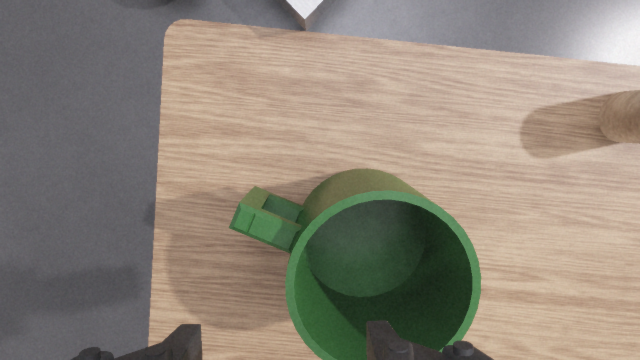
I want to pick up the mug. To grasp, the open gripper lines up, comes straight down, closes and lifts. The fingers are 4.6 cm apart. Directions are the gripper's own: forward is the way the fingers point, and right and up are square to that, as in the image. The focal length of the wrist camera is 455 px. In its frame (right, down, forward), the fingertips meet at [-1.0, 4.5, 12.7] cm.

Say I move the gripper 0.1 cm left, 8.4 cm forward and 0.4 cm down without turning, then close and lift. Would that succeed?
Yes.

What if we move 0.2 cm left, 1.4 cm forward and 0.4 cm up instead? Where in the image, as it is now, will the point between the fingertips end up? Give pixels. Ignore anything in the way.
[282, 308]

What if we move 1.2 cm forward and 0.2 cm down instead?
[287, 328]

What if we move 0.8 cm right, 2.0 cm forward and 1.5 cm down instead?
[314, 356]

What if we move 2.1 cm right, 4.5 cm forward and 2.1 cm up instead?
[348, 228]

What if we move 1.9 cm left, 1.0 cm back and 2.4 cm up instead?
[202, 273]

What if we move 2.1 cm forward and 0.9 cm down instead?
[289, 337]

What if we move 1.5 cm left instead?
[231, 343]
